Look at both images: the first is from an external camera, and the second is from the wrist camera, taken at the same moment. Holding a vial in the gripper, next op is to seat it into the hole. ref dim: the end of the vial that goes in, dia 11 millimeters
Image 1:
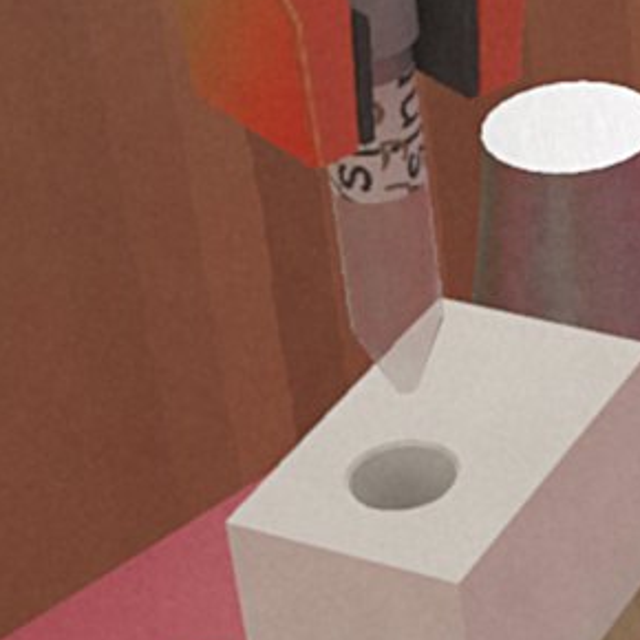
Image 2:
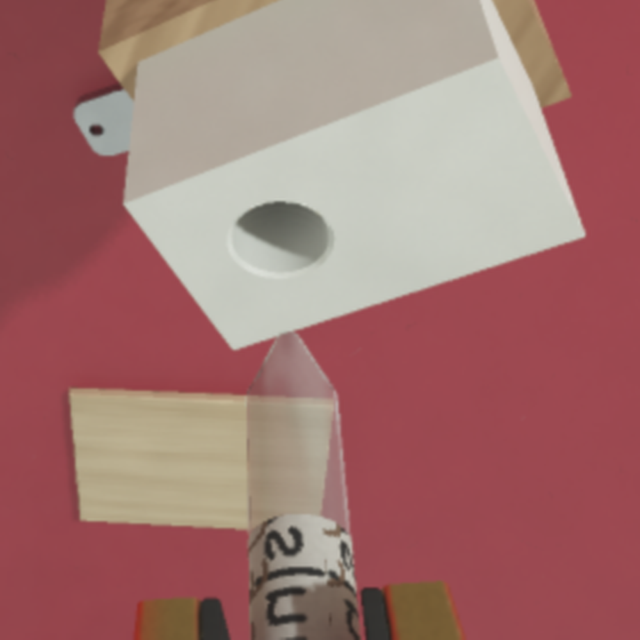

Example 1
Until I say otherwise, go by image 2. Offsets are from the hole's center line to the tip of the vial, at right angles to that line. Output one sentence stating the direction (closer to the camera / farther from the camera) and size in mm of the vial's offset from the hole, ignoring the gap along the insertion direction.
The vial is 3 mm farther from the camera.
